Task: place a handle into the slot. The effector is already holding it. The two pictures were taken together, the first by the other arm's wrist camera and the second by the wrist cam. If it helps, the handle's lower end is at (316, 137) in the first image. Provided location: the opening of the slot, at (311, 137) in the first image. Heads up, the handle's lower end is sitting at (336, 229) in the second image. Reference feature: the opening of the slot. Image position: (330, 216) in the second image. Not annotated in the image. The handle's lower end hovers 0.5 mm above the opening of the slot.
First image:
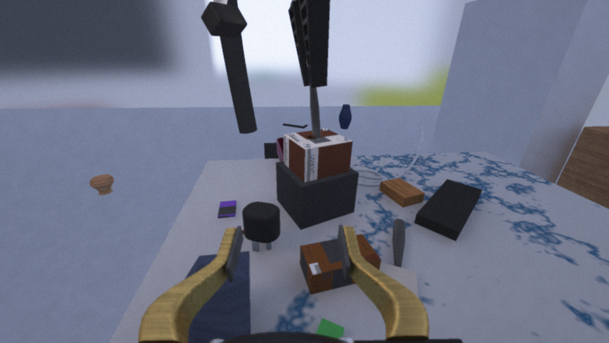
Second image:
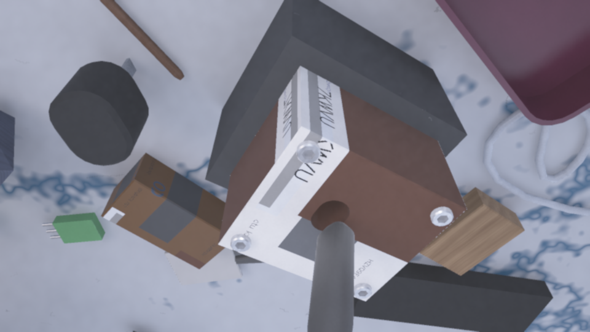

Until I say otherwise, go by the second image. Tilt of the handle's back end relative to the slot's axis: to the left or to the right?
Left
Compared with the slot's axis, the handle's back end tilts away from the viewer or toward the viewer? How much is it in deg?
Toward, 4°
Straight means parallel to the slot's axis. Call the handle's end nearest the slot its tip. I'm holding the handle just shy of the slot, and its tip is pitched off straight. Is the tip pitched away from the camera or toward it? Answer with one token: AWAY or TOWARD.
AWAY
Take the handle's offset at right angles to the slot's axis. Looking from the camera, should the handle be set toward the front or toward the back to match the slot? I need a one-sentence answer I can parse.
It should be set toward the front.
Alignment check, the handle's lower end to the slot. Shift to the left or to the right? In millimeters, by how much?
Left, 1.5 mm
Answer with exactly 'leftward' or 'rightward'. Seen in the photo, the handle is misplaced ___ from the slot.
rightward
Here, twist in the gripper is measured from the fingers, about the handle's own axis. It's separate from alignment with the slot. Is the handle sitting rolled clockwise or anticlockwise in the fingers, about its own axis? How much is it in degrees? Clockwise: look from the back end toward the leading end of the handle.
0°
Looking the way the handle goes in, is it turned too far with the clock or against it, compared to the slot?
With it
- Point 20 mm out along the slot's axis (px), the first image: (312, 119)
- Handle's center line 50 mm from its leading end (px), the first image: (313, 91)
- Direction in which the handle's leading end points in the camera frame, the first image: [0.09, 0.88, 0.47]
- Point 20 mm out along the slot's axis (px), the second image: (334, 267)
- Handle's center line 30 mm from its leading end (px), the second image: (331, 307)
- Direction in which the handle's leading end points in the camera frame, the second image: [0.11, -0.55, 0.83]
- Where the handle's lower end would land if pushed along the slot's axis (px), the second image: (336, 228)
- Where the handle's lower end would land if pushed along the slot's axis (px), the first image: (316, 137)
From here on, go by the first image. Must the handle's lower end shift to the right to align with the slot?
No
